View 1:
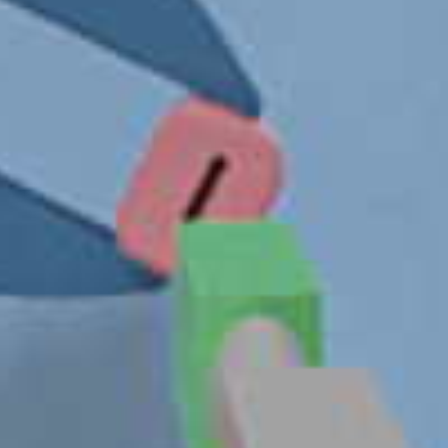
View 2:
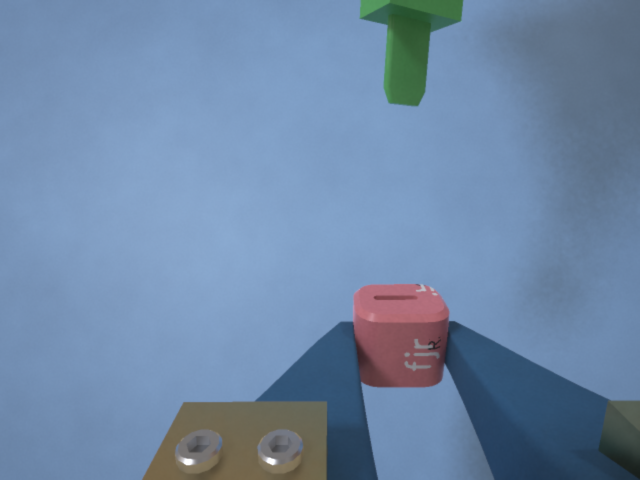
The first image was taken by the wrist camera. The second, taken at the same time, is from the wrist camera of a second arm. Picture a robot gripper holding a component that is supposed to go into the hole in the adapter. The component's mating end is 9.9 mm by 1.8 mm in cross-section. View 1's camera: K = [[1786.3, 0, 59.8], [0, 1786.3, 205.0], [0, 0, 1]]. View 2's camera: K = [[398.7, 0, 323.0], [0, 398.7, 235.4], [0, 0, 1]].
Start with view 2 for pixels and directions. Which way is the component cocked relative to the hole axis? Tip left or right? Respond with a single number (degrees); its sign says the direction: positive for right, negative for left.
-2

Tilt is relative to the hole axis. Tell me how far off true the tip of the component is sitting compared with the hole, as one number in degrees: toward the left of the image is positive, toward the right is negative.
2°

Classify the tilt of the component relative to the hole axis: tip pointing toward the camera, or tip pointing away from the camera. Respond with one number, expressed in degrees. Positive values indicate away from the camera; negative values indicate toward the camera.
-9

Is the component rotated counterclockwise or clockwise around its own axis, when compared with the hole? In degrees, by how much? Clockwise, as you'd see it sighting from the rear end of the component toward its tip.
28° counterclockwise

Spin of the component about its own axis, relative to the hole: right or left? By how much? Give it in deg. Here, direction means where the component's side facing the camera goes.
28° right

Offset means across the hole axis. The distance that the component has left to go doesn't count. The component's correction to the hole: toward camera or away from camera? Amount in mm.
Toward camera, 1.5 mm.

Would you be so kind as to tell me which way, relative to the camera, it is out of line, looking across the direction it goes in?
Away from the camera
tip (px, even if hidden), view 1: (213, 261)
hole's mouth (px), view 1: (203, 193)
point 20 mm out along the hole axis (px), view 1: (201, 218)
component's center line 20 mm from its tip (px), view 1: (235, 328)
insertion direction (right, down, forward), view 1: [0.09, -0.15, 0.98]
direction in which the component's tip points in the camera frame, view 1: [-0.01, -0.26, 0.97]
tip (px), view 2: (403, 104)
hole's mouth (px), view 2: (395, 297)
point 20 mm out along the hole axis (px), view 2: (399, 214)
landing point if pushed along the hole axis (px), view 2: (394, 294)
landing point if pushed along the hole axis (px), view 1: (215, 198)

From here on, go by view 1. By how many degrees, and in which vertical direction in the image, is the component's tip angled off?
7° up

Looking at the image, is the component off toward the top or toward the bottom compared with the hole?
It's off toward the bottom of the image.

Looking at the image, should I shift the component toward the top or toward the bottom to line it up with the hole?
Shift it toward the top of the image.
